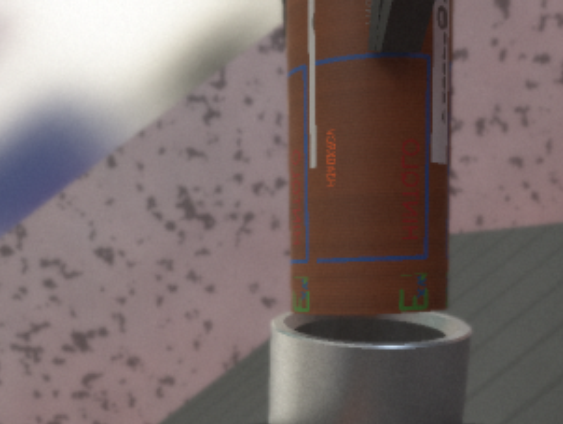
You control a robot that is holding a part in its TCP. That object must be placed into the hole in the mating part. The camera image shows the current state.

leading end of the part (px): [368, 310]
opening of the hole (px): [370, 323]
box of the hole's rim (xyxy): [294, 308, 447, 340]
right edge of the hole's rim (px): [448, 326]
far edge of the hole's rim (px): [370, 308]
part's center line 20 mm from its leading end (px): [368, 179]
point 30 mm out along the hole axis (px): [382, 127]
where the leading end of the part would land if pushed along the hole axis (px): [367, 327]
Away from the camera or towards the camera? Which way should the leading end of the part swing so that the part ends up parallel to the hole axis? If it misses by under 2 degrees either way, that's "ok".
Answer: away
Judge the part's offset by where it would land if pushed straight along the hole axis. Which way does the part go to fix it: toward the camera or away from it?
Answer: Away from the camera, 3.3 mm.
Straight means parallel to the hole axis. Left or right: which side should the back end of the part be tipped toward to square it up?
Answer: Right
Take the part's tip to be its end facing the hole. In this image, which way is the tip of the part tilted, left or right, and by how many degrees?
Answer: Right, 3 degrees
